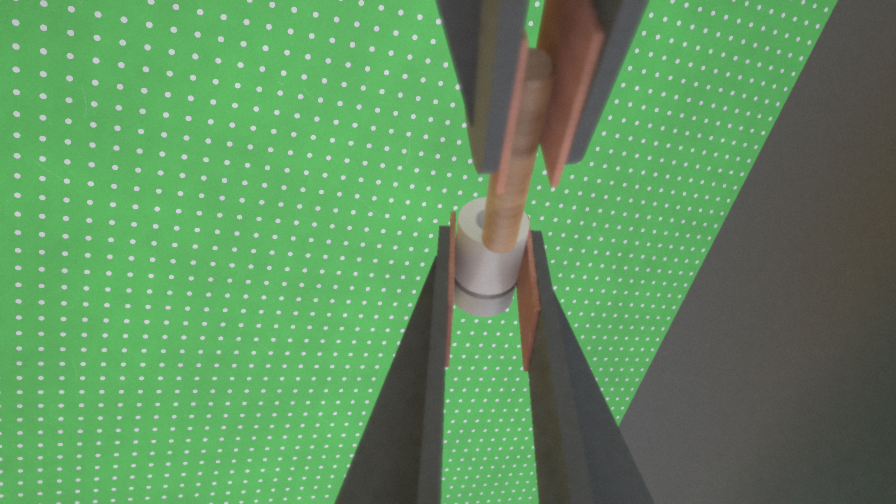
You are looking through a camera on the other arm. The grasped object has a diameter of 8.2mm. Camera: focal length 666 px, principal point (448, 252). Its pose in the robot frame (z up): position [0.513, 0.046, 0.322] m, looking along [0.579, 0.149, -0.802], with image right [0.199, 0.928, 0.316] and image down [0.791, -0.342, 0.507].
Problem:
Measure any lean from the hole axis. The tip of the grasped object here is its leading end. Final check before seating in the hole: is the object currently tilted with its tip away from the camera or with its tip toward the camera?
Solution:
It is tilted with its tip 19° away from the camera.
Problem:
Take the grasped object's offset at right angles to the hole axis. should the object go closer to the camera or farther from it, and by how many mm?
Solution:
farther from the camera, 13.0 mm
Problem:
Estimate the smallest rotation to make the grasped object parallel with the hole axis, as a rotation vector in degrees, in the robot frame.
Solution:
[-6, -15, -9]
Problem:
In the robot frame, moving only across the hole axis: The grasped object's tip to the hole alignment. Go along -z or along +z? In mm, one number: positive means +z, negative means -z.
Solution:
-12.0
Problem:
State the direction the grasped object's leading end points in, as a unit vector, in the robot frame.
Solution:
[0.86, -0.03, -0.50]
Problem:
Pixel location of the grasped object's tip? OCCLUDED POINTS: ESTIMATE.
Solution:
(499, 239)
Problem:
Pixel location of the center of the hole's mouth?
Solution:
(493, 220)
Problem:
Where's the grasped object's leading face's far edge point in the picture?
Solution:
(501, 226)
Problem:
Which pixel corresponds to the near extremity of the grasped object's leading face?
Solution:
(496, 251)
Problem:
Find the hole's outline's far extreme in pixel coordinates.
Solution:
(496, 208)
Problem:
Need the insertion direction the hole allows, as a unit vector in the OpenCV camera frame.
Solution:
[-0.08, 0.69, 0.71]
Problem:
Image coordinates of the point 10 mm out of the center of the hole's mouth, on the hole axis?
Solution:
(499, 190)
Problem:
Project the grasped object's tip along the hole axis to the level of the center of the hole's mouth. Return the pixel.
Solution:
(495, 258)
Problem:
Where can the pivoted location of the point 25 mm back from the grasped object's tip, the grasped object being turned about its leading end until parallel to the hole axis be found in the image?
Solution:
(515, 152)
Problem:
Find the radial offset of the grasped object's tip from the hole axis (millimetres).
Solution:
13.2
